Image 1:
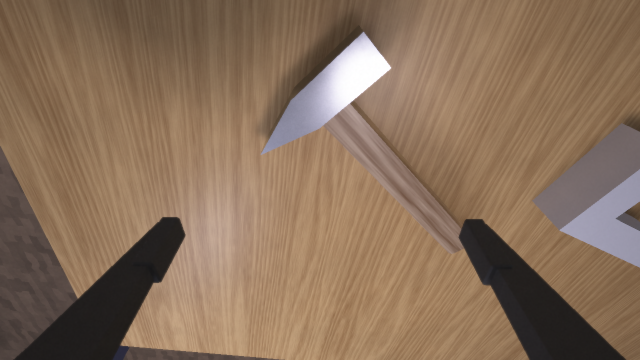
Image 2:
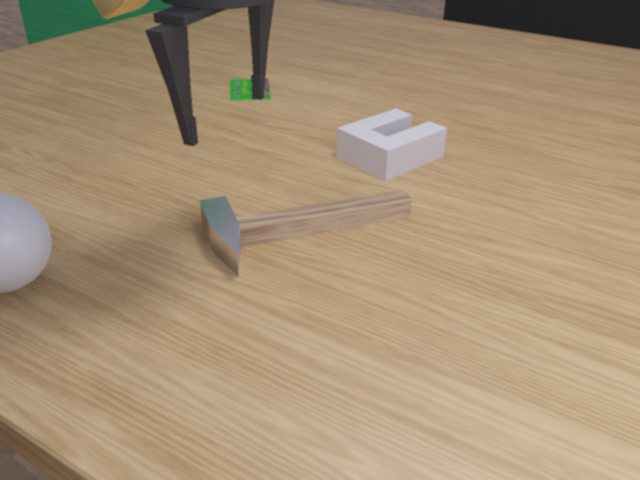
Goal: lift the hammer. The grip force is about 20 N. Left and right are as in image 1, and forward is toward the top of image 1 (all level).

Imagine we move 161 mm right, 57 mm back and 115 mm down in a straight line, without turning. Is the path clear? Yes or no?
No
